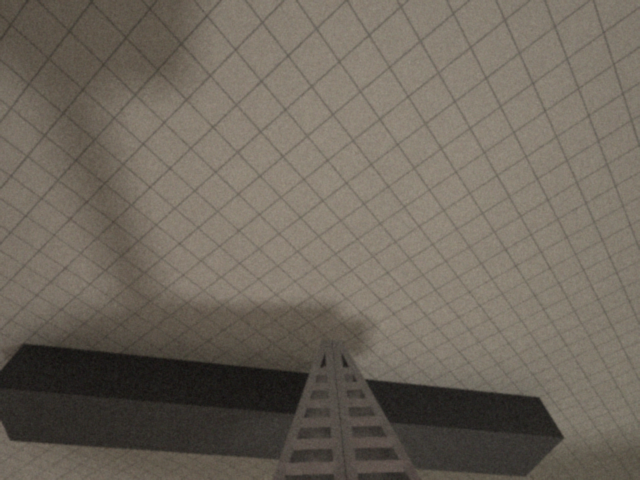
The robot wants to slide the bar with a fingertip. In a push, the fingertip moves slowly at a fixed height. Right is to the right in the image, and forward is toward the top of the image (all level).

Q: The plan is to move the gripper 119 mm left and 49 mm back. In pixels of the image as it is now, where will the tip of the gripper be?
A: (70, 424)

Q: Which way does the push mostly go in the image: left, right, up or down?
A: left

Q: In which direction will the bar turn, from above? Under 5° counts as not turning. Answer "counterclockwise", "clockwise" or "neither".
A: counterclockwise

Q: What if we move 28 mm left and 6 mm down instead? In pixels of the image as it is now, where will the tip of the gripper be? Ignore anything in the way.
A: (261, 333)
